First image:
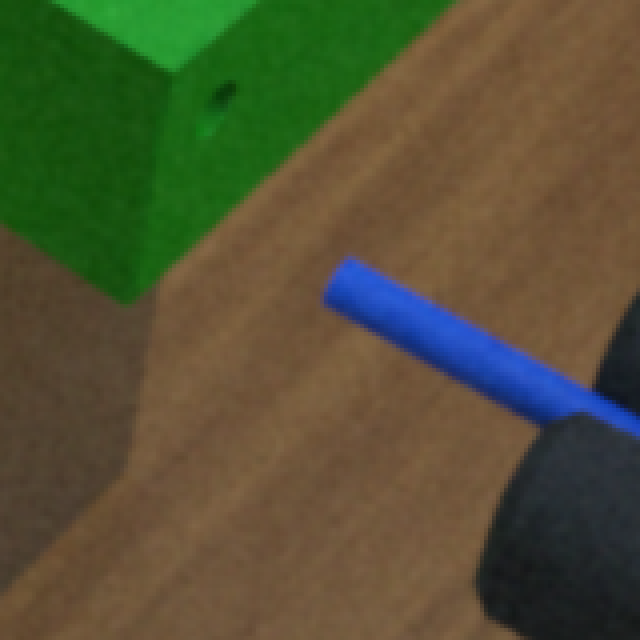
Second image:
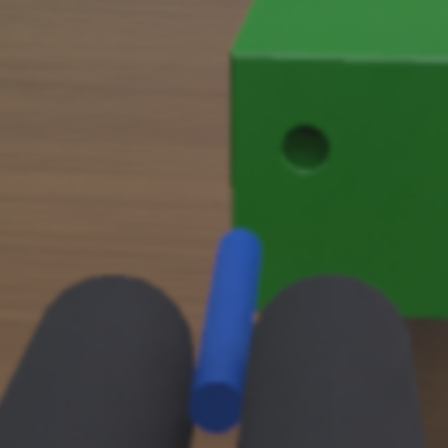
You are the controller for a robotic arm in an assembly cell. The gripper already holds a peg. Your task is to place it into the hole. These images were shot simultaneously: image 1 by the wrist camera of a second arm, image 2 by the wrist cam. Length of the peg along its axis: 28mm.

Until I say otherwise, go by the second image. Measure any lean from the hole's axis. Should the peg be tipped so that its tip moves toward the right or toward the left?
Its tip should move toward the right.
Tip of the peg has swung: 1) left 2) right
1
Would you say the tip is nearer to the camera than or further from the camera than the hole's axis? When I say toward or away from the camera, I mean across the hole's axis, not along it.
further
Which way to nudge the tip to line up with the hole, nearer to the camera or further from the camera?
nearer
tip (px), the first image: [336, 281]
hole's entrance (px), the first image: [215, 110]
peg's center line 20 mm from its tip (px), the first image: [560, 407]
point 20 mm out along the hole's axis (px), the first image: [416, 231]
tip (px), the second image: [239, 251]
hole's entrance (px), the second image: [305, 148]
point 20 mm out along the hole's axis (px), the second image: [288, 223]
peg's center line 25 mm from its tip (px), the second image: [219, 385]
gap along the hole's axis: 16.8 mm
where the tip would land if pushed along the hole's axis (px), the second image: [258, 185]
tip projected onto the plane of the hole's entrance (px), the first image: [172, 178]
